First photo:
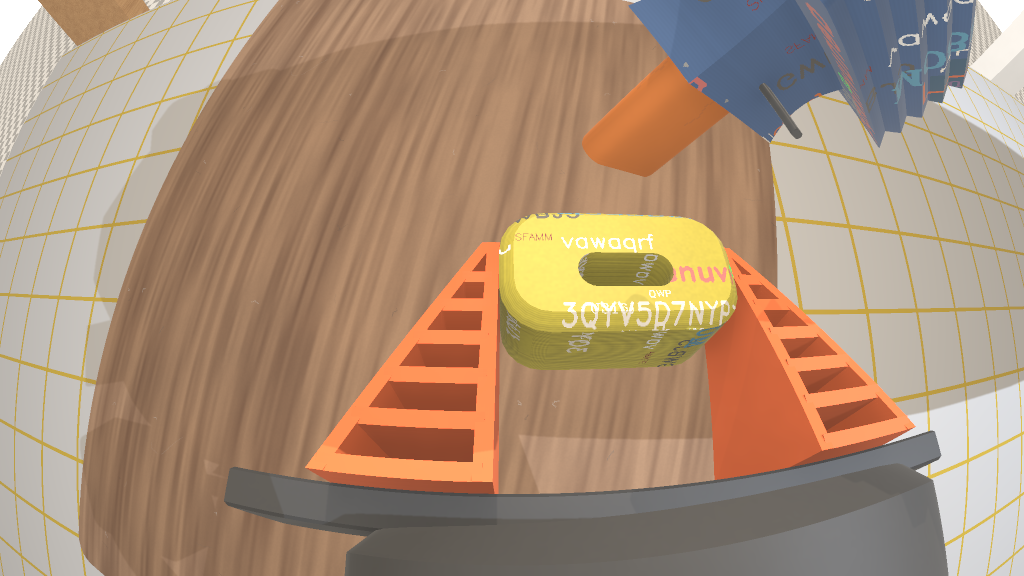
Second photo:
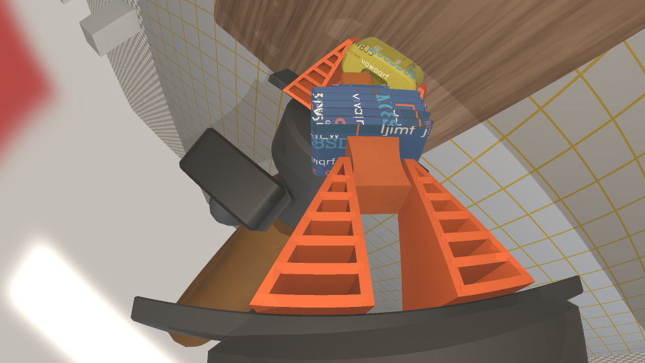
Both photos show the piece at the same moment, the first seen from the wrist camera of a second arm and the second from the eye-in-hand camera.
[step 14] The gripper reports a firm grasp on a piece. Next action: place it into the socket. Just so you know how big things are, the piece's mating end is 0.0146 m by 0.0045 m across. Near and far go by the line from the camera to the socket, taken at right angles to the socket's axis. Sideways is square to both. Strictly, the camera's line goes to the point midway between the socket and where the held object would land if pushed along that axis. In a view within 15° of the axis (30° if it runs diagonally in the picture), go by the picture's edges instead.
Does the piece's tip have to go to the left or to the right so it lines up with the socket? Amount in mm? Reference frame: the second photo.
right, 2.3 mm
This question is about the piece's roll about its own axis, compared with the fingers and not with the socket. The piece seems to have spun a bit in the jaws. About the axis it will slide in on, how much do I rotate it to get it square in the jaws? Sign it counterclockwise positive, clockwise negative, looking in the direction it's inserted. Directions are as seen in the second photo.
-2°
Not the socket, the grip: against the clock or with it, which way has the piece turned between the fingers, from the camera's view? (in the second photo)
against
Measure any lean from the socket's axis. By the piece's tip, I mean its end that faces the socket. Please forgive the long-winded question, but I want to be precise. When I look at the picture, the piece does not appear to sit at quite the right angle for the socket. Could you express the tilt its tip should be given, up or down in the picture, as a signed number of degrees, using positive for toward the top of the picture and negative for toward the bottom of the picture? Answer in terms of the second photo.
-10°
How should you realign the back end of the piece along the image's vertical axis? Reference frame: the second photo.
Tilt it up
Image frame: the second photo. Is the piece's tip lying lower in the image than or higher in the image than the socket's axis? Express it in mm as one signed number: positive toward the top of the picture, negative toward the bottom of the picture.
7.2
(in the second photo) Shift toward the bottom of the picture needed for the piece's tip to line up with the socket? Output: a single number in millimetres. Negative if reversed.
7.2
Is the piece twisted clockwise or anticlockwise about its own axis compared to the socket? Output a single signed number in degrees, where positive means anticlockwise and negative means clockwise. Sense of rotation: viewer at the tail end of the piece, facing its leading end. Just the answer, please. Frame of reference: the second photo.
19
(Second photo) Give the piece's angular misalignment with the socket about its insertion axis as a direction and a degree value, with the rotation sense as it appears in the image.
anticlockwise 19 deg
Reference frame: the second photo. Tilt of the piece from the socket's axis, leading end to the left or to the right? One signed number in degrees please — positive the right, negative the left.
-31
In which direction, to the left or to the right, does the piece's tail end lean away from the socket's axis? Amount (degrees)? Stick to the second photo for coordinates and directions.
right, 31°
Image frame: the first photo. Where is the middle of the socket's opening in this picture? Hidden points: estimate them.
(627, 268)
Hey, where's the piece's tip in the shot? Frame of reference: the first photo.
(617, 158)
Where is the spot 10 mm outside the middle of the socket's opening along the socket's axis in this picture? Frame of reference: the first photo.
(642, 233)
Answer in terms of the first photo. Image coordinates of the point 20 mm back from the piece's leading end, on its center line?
(727, 64)
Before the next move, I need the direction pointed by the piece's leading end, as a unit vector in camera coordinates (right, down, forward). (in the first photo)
[-0.55, 0.43, 0.72]
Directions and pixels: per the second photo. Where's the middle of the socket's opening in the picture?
(374, 79)
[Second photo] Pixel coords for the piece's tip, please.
(355, 76)
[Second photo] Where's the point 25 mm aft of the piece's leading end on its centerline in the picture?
(362, 108)
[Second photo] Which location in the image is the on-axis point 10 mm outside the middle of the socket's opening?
(366, 85)
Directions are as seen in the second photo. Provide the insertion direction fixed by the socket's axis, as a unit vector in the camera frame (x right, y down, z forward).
[0.51, -0.59, 0.63]
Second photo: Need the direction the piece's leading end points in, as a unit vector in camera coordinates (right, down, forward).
[-0.01, -0.80, 0.59]
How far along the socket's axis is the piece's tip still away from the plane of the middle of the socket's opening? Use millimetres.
19.2 mm
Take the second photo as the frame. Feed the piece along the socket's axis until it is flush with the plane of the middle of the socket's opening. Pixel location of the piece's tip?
(371, 65)
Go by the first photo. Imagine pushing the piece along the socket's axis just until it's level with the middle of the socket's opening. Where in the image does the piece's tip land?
(594, 239)
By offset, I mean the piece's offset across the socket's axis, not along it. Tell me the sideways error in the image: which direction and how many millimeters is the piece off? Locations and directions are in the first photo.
Left, 6.8 mm
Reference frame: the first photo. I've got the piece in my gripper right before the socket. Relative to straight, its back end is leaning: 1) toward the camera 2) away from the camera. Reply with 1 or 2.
2
